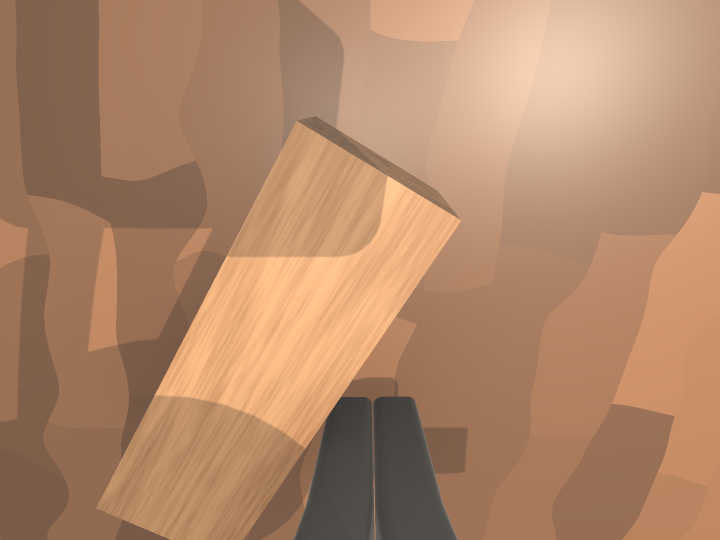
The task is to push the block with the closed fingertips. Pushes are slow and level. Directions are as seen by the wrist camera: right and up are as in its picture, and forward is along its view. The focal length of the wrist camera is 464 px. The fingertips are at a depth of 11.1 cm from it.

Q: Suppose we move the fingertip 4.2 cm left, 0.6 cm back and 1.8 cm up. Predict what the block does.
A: It slides, and turns clockwise by about 45° (seen from above).

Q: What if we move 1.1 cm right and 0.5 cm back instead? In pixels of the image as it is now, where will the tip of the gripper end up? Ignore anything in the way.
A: (423, 442)
